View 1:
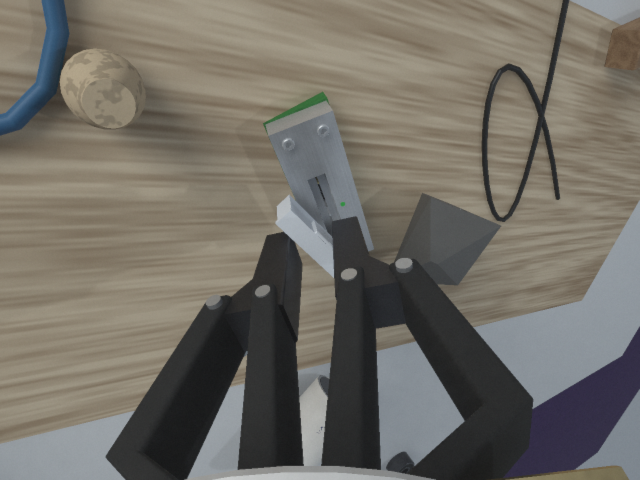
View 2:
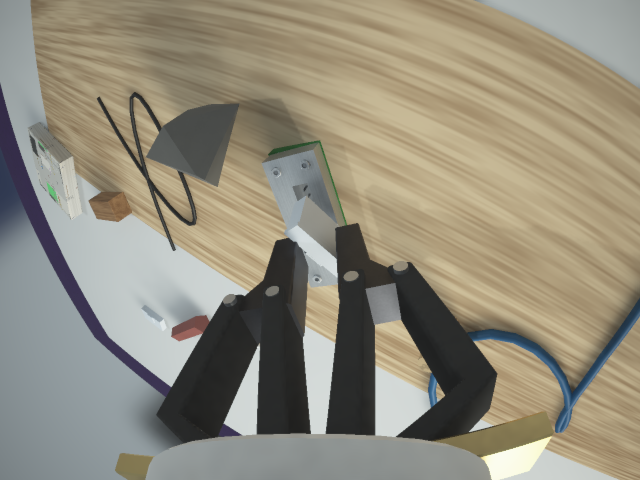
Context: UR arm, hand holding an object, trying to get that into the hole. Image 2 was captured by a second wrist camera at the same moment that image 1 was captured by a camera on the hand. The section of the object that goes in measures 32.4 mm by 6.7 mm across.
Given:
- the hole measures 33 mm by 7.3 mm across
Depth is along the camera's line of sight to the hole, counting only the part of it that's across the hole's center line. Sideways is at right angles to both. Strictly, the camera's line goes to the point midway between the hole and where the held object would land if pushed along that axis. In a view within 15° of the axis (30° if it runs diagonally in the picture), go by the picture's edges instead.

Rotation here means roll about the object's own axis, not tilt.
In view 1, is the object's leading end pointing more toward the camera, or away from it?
away
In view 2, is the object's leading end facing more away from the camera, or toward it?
away
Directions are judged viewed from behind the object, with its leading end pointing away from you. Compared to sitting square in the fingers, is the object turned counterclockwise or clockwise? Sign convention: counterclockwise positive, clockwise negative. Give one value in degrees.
+28
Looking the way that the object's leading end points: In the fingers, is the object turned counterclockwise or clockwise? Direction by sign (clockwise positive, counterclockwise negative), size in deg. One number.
-28
